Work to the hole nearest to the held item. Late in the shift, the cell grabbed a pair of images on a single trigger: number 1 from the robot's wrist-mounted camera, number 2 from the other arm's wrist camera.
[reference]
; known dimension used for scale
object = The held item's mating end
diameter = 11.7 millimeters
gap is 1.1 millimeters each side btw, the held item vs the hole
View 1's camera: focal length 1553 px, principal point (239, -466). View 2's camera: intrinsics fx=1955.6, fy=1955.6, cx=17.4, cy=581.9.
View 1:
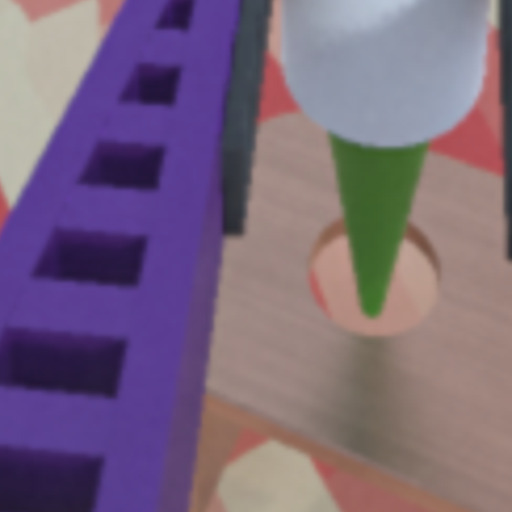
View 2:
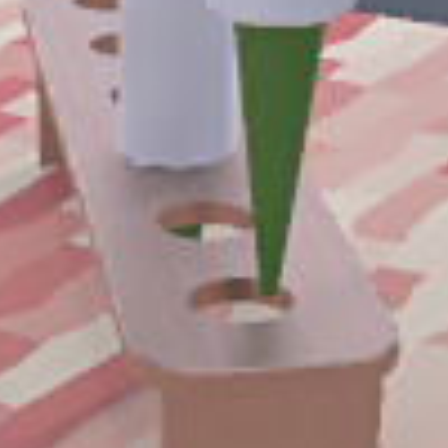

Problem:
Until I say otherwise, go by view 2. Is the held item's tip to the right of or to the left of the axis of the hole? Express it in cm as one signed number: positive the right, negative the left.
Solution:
0.36
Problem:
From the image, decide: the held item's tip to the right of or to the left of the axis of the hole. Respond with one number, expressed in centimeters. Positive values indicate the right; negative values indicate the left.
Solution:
0.36
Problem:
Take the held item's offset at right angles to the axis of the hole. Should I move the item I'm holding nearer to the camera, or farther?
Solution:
I should move it nearer.
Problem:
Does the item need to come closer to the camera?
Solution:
Yes.
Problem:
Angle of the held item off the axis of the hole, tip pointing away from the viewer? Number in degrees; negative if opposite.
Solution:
0
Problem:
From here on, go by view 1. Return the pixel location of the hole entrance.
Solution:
(374, 271)
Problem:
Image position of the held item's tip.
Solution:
(371, 307)
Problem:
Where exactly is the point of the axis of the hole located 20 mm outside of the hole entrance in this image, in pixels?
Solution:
(379, 150)
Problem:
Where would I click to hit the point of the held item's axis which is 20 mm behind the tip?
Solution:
(376, 186)
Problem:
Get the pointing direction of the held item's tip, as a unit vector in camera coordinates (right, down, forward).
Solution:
[0.02, 0.84, 0.54]
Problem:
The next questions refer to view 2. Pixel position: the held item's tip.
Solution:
(268, 293)
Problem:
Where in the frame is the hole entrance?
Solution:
(240, 300)
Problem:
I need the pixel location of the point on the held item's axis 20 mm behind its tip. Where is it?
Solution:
(274, 145)
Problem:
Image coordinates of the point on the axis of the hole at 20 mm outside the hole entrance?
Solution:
(245, 152)
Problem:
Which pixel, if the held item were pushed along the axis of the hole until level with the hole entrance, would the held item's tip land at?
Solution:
(268, 294)
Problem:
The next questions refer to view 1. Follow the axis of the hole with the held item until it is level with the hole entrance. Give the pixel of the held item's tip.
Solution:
(371, 308)
